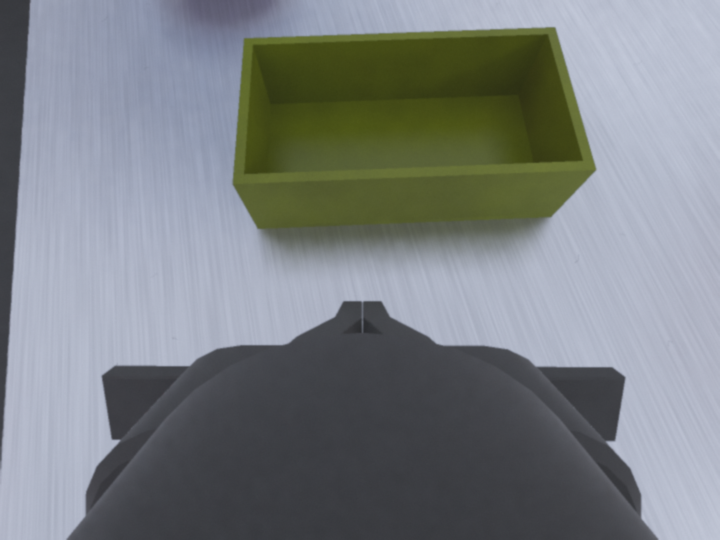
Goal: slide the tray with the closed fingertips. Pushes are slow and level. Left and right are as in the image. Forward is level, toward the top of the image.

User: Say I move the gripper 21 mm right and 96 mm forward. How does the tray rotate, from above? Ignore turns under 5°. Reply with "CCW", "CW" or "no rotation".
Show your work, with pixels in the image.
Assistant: The push goes from (362, 320) to (407, 114).
In the image, it goes mostly up.
The center of mass is at (401, 138).
The push's line passes through the center of mass.
Pushing up, through the center of mass, slides it with almost no turn.
Answer: no rotation
